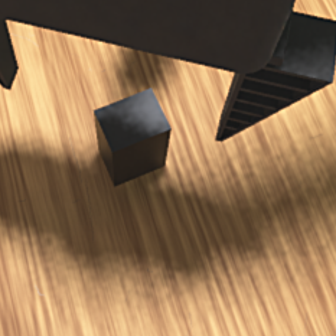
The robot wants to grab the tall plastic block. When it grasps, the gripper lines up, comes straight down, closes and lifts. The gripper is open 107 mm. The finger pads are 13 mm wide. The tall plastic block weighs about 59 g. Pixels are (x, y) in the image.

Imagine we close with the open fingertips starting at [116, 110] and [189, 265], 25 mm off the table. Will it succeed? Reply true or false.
true
